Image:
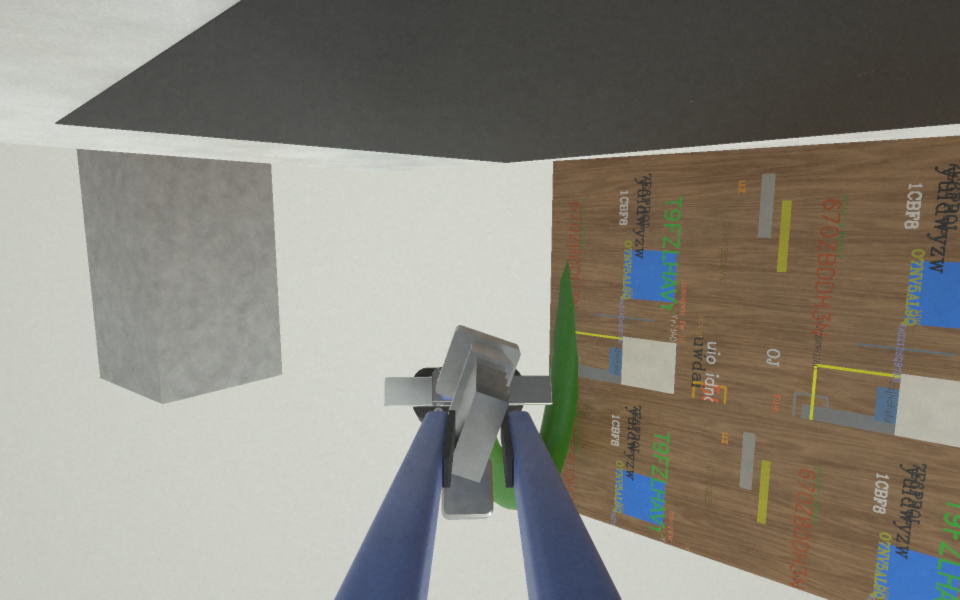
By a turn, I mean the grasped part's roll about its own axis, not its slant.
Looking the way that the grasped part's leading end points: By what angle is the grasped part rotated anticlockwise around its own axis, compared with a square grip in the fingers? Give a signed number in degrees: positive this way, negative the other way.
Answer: -19
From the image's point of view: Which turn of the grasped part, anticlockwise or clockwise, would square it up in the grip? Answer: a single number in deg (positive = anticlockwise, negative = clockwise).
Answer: 19
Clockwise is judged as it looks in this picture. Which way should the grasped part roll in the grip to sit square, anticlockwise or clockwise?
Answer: Anticlockwise
